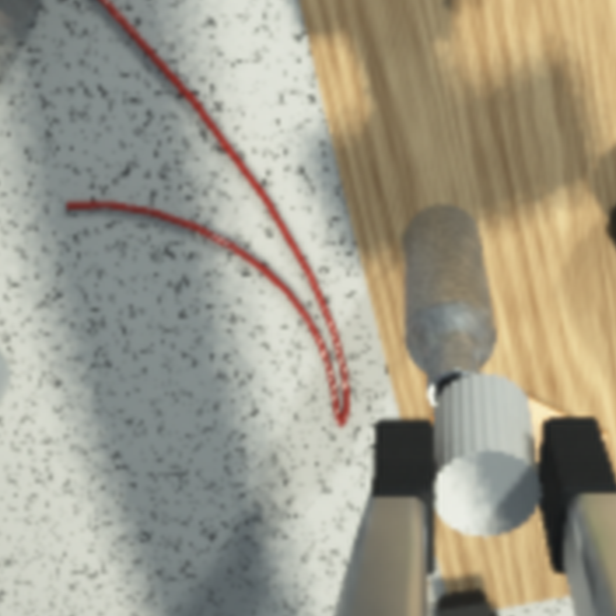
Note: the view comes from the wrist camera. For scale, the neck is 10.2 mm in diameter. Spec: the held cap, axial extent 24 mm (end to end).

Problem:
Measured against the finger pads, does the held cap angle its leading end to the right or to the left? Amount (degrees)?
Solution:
Right, 2 degrees
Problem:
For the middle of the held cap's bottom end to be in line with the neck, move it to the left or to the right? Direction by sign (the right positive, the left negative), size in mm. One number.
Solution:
-5
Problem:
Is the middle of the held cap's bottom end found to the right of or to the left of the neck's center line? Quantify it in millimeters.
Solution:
Right, 5 mm
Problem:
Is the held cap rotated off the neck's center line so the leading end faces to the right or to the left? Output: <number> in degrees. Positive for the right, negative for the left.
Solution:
2
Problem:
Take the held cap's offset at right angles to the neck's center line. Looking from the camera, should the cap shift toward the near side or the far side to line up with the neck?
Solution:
Far side
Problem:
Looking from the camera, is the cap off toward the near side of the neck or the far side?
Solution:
Near side
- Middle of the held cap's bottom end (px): (482,414)
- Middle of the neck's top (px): (455,393)
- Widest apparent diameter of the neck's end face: 55 px
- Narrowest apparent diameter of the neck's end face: 46 px
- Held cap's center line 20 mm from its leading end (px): (486,480)
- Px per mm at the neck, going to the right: 5.3
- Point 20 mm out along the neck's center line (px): (460,454)
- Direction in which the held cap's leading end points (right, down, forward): [-0.02, -0.36, 0.93]
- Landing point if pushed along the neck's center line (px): (478,386)
